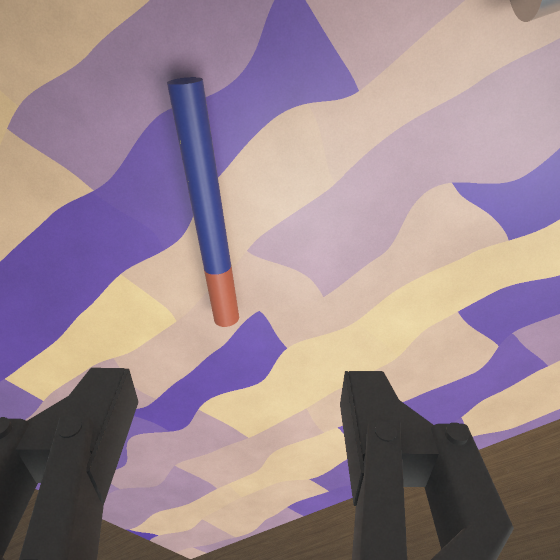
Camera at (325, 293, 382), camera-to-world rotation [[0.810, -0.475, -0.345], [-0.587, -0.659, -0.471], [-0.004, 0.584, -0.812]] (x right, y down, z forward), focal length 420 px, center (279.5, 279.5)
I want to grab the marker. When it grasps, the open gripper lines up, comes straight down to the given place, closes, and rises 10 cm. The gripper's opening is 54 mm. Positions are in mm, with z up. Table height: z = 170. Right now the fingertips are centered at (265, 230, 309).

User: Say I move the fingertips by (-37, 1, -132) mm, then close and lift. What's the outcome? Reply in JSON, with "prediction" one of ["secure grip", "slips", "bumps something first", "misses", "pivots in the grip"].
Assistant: {"prediction": "secure grip"}

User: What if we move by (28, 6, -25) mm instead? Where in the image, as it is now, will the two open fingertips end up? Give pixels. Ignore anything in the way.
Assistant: (213, 265) and (406, 267)

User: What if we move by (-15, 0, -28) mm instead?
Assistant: (127, 334) and (292, 336)

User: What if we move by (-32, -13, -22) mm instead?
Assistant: (115, 390) and (272, 392)

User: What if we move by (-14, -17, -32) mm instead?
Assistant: (170, 354) and (323, 356)

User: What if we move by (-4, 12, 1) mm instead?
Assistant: (87, 369) and (305, 372)

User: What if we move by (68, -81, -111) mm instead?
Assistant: (407, 246) and (513, 248)

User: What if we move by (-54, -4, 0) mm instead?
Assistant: (23, 460) and (198, 462)
